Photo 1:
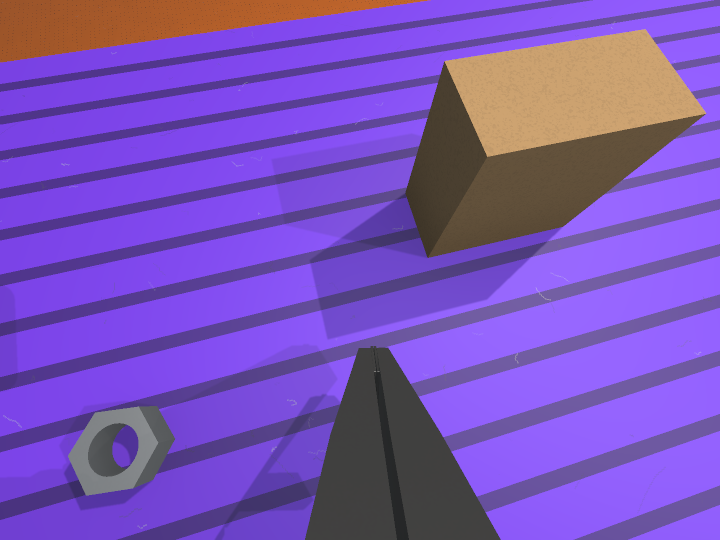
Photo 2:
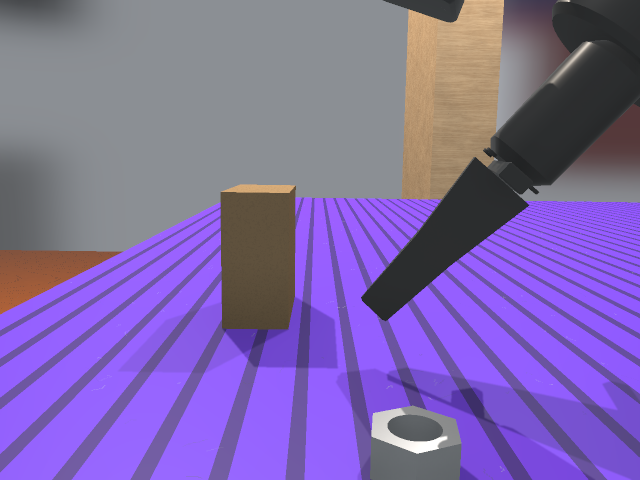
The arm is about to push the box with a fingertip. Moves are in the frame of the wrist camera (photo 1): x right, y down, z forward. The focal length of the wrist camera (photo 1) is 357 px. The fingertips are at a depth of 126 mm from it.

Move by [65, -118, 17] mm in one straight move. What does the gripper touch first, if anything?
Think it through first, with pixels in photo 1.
Path of the gripper's tip: [372, 364] to [535, 58]
Height above the table: 24 mm to 51 mm
After 54 mm, a finger hits the box at [452, 215].
Answer: The box

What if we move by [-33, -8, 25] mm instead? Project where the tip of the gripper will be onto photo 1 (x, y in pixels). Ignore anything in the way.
[292, 329]

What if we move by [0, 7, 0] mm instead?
[372, 385]

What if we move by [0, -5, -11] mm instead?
[373, 357]

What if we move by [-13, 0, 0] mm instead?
[334, 364]

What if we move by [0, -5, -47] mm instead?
[378, 399]

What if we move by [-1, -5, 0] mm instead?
[370, 350]
